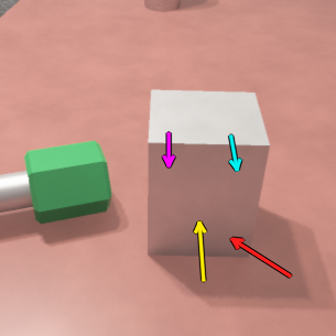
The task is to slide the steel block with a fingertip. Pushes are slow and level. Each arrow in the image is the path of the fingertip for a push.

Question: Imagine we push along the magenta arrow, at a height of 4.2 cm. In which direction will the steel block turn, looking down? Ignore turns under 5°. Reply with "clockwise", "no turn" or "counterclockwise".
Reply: counterclockwise
